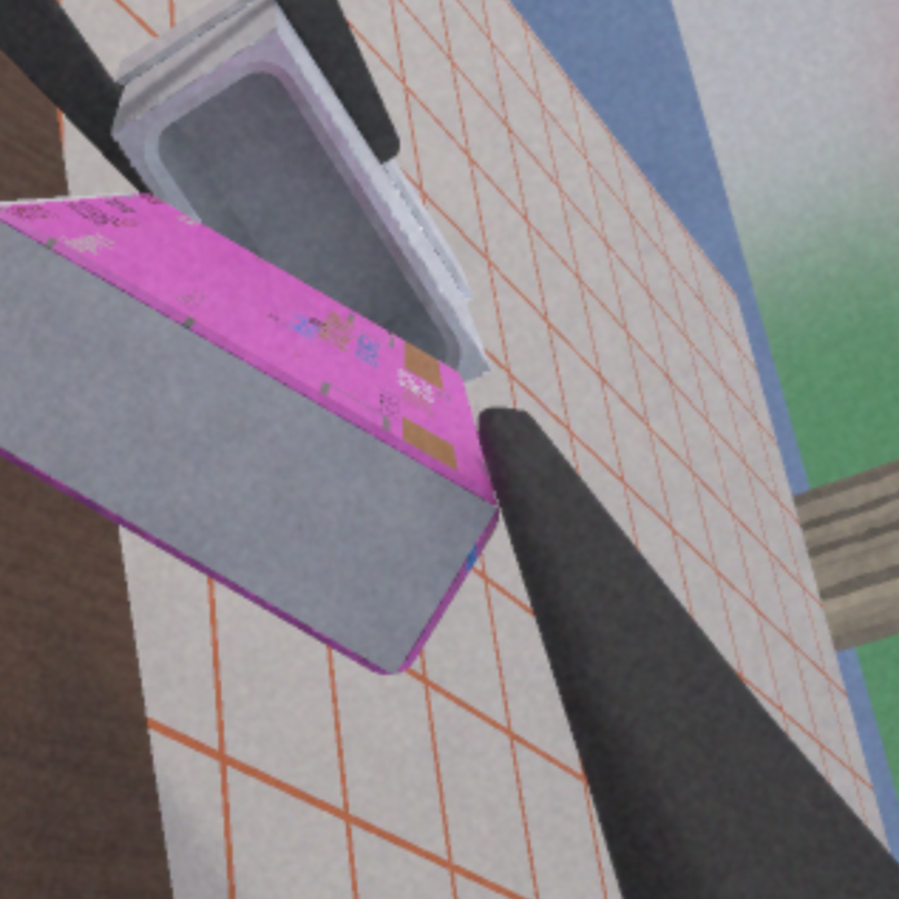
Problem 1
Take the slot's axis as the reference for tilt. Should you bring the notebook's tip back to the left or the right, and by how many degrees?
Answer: The left, 4.1°
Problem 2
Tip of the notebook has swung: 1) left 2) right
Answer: 2
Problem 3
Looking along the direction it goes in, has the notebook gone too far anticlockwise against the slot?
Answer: Yes
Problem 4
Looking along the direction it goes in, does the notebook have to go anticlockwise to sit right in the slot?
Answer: No
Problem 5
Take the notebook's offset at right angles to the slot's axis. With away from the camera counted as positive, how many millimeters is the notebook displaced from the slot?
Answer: 3.5 mm
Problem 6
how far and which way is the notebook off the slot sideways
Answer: 6.7 mm left
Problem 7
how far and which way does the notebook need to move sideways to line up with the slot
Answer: 6.7 mm right
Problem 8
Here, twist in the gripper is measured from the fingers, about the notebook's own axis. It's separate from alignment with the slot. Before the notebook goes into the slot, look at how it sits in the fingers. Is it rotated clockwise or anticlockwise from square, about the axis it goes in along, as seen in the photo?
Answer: It's rotated clockwise from square.
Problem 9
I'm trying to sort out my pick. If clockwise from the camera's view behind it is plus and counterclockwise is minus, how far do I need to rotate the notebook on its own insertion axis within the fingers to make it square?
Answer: -29.2°
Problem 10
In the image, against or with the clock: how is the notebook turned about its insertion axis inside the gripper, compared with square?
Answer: with the clock
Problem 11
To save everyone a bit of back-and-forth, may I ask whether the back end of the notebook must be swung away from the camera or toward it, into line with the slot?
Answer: Away
